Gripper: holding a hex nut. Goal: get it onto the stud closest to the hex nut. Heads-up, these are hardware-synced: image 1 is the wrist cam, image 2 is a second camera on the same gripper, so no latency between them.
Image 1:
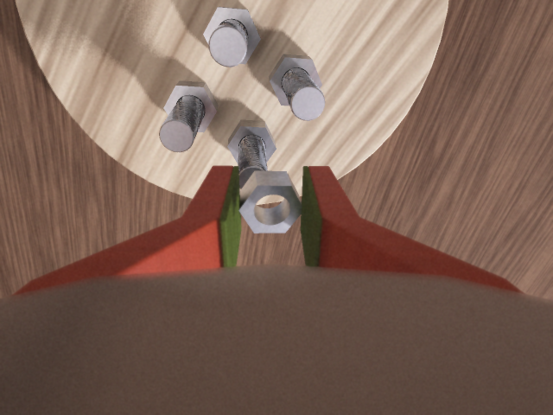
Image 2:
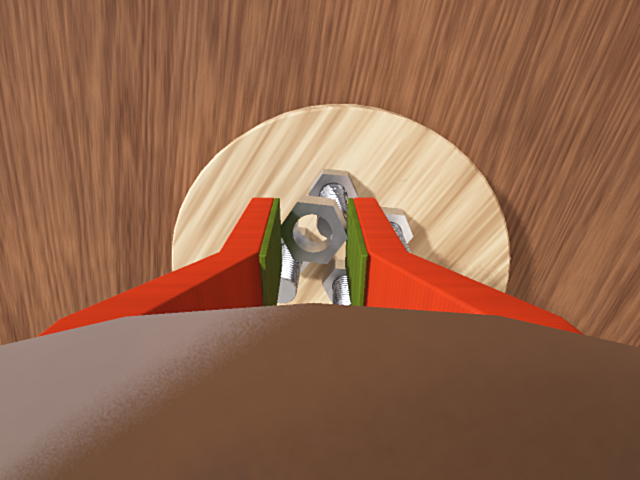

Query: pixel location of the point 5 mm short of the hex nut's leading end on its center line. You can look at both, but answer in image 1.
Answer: (270, 203)
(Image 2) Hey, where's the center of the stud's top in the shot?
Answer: (332, 224)
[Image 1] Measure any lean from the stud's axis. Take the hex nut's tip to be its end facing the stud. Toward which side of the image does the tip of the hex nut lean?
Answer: Left
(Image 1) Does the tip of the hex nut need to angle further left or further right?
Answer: Further right
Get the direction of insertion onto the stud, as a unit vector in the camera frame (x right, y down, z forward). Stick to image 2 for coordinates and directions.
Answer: [0.04, -0.40, 0.92]
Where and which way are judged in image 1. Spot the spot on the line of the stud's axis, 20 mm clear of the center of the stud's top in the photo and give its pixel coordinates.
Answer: (253, 215)
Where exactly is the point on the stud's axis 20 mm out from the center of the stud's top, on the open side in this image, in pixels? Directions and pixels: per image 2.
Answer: (331, 253)
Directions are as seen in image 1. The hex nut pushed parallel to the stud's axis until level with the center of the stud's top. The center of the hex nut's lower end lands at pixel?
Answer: (267, 186)
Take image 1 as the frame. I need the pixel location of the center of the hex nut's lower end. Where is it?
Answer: (268, 194)
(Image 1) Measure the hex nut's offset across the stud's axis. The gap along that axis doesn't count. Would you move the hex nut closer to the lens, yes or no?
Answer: Yes
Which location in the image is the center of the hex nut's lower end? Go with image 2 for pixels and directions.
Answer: (316, 224)
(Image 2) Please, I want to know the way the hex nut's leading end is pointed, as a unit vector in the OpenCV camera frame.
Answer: [0.11, -0.33, 0.94]
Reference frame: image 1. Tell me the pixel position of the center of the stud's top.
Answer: (252, 181)
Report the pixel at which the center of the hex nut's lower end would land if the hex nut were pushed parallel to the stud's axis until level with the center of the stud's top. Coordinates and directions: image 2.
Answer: (317, 218)
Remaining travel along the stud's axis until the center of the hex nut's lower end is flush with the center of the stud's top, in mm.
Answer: 5.1 mm
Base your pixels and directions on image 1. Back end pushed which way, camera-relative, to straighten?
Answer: Toward the camera.
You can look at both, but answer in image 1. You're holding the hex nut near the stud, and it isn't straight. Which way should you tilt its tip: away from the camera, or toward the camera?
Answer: away
